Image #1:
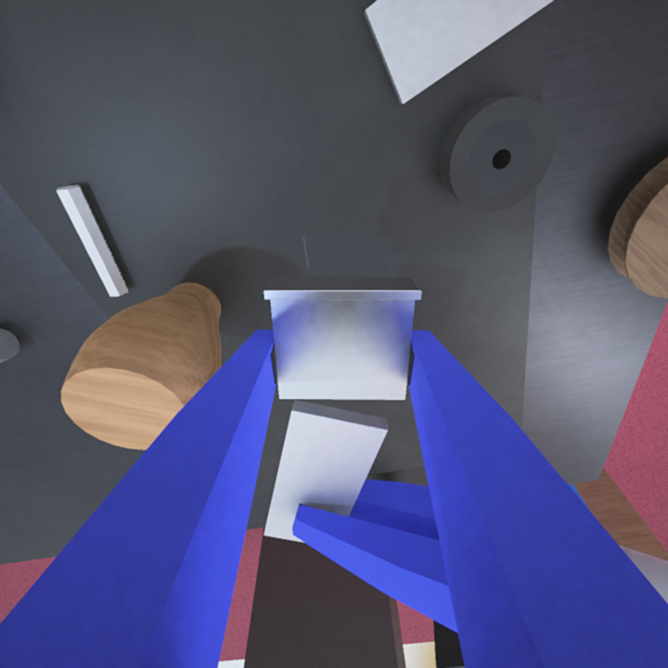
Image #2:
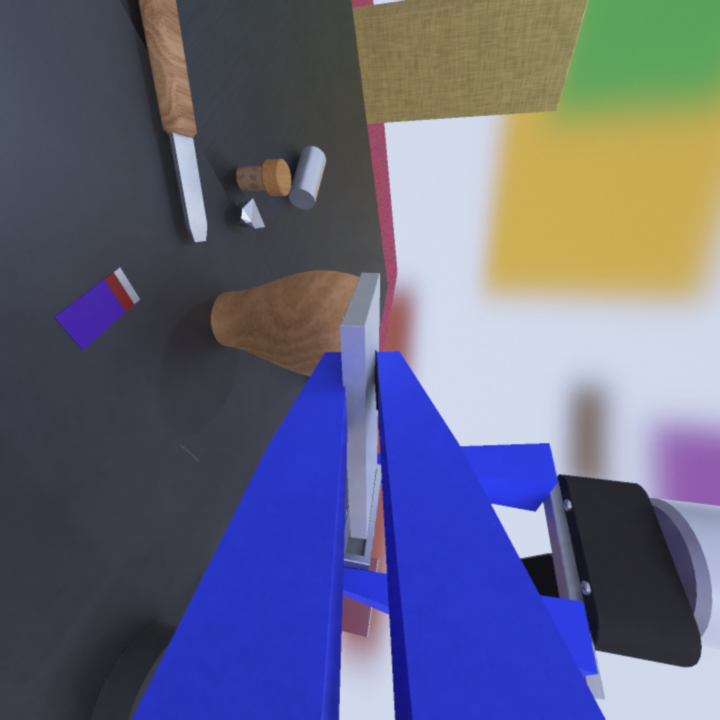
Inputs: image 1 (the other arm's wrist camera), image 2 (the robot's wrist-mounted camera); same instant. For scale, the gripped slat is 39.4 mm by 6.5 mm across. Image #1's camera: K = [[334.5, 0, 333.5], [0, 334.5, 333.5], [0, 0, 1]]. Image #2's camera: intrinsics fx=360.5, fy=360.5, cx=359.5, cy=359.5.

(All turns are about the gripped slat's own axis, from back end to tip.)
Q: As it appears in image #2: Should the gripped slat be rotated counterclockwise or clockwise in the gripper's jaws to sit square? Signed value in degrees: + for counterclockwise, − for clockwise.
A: +8
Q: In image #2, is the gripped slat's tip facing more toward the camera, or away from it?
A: Away
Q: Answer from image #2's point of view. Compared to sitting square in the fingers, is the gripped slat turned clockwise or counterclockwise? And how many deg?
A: Clockwise, 8°
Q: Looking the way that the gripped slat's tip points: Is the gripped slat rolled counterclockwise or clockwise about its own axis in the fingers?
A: Clockwise
